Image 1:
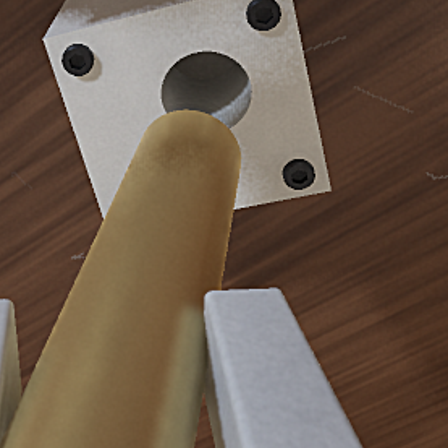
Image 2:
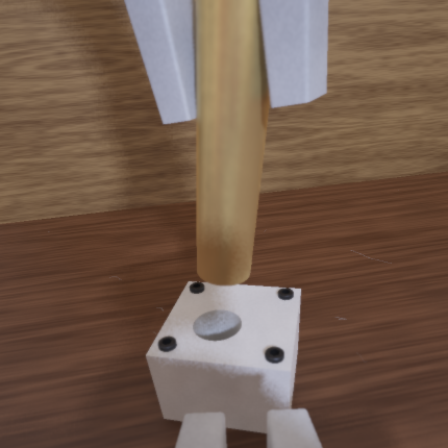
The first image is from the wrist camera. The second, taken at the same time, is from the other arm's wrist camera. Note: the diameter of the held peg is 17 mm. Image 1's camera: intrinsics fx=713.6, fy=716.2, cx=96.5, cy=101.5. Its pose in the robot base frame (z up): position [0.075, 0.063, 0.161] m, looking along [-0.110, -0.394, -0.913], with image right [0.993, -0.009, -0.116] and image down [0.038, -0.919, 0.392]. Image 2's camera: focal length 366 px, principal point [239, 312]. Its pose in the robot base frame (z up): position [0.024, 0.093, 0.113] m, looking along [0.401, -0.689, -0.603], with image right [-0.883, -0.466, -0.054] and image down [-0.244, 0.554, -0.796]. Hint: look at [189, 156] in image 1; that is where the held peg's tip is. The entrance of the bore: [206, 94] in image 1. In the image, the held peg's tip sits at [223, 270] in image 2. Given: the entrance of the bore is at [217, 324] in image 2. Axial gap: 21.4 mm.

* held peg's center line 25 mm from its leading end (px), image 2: [227, 193]
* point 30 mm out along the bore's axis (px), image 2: [208, 247]
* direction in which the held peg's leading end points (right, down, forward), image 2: [-0.07, 0.76, 0.65]
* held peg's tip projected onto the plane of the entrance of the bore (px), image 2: [228, 322]
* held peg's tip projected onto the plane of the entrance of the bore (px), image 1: [189, 105]
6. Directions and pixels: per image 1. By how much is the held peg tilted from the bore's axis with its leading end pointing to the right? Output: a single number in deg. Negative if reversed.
8
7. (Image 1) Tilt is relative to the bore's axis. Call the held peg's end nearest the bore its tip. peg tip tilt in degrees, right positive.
8
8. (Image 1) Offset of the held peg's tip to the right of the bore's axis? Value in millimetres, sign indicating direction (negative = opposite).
-3
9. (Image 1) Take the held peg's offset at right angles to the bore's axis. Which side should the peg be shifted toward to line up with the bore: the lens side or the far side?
the lens side
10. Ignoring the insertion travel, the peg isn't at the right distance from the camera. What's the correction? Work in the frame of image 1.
Bring it closer to the camera.
